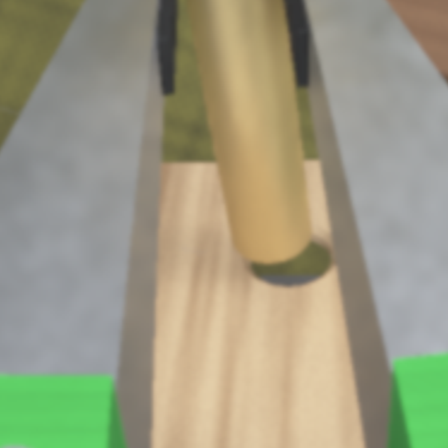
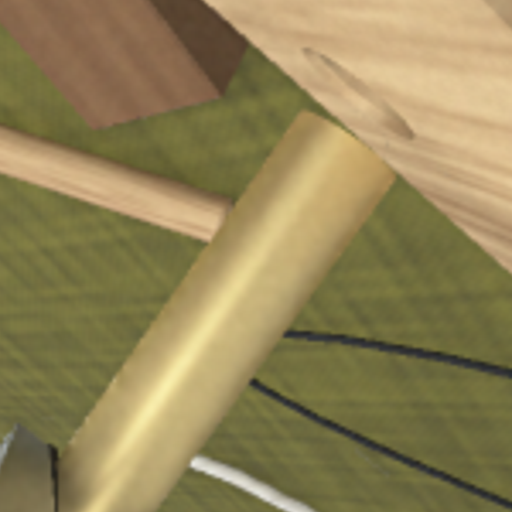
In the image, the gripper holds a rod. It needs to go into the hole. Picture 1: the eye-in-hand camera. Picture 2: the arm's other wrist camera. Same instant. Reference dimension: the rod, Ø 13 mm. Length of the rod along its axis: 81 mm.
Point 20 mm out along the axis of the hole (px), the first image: [283, 158]
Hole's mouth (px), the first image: [290, 252]
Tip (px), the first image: [271, 233]
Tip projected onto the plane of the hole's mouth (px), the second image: [376, 110]
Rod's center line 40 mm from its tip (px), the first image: [240, 31]
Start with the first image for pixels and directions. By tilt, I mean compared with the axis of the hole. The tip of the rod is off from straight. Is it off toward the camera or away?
away
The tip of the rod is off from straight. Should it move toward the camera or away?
toward
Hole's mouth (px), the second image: [357, 94]
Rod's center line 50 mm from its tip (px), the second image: [93, 503]
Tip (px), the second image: [347, 145]
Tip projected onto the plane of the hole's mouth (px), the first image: [273, 254]
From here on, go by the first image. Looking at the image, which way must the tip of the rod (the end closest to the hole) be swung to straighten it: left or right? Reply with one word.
left
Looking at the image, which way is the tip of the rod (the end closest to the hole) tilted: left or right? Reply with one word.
right
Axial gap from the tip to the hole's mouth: 4.8 mm
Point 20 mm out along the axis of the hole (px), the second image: [242, 238]
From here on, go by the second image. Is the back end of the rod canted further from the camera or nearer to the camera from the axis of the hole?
Nearer
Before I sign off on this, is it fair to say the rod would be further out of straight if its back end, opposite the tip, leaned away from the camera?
No
